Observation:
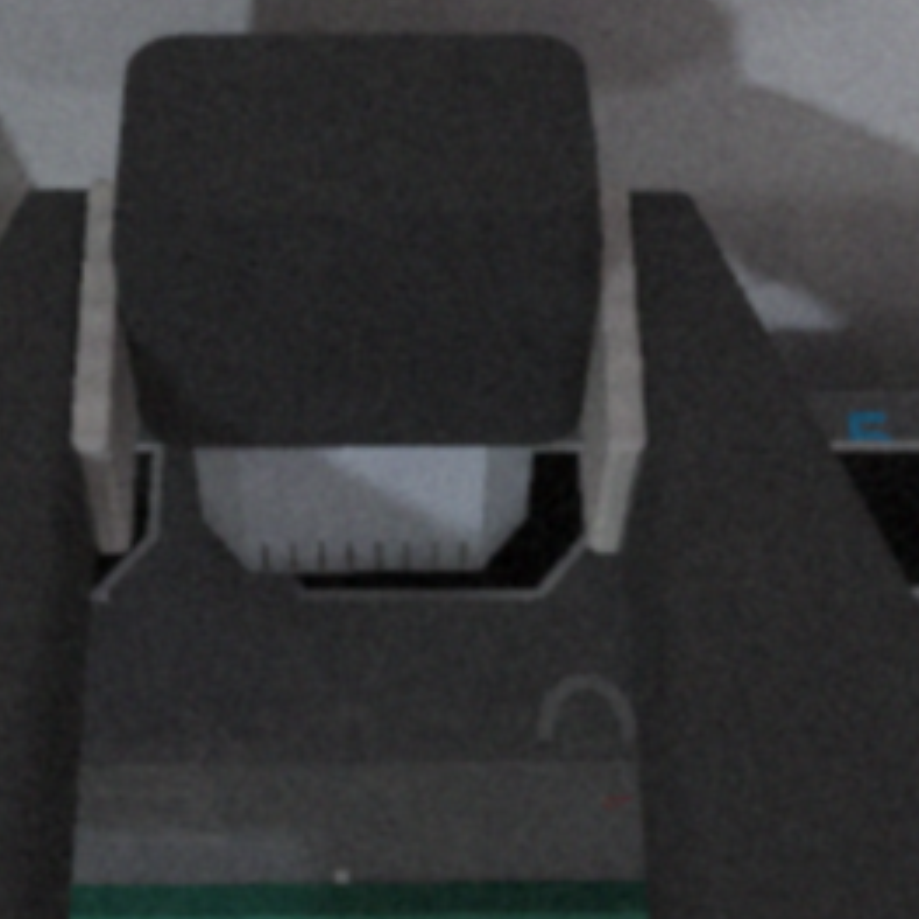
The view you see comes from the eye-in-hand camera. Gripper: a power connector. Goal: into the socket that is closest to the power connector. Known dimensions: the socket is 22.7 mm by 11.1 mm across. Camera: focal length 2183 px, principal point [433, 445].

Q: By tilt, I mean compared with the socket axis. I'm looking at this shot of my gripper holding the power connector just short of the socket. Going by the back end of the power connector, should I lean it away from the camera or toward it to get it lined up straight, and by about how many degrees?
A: Toward the camera, 2°

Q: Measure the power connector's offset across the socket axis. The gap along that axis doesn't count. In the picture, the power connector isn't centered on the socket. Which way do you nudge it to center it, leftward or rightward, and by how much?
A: Rightward, 3.9 mm

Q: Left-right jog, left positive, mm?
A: -3.9 mm

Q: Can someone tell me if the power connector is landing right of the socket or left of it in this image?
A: It's landing left of it.
